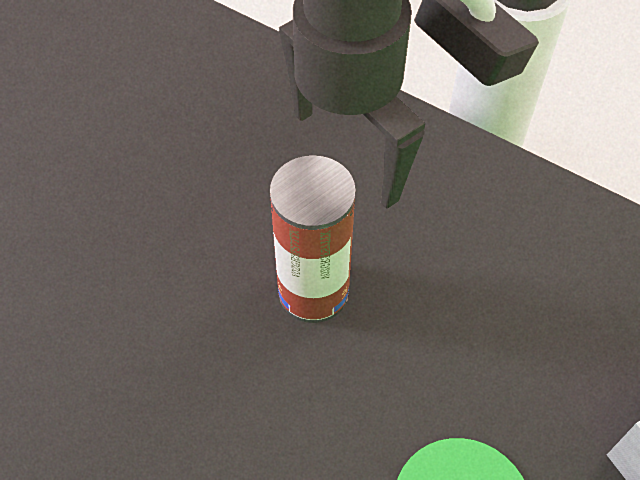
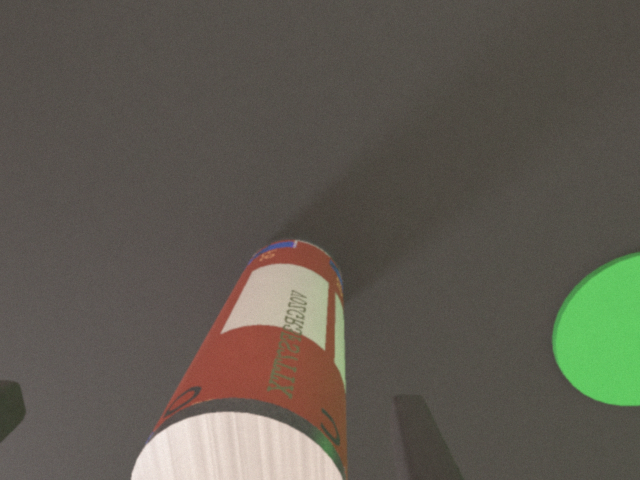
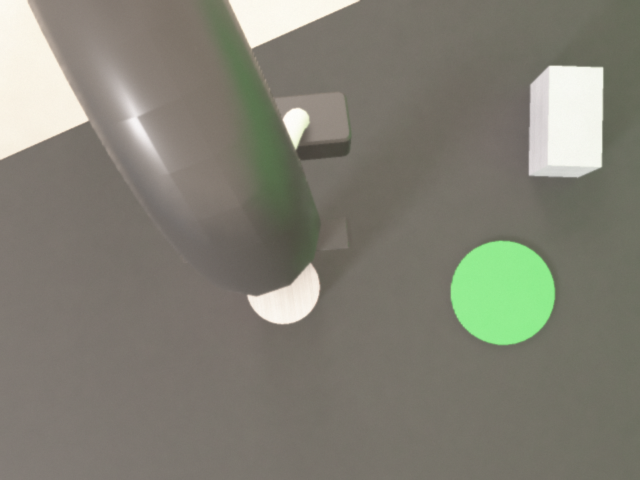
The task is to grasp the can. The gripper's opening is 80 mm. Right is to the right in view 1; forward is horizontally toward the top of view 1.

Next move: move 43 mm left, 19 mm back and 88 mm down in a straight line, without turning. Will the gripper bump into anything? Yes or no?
Yes
